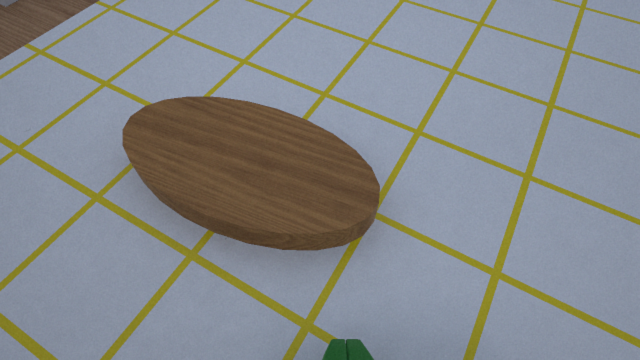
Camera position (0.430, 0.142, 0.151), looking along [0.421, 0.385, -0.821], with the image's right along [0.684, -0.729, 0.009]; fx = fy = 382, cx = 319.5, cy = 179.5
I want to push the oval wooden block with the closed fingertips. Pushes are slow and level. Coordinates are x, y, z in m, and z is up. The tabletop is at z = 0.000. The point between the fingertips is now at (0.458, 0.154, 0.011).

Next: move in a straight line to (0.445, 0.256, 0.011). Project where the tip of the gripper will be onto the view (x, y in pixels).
(149, 193)

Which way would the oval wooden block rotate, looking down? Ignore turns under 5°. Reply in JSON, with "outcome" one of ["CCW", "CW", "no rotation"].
{"outcome": "no rotation"}

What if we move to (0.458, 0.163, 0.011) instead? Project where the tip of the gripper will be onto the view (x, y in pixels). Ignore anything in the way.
(326, 325)
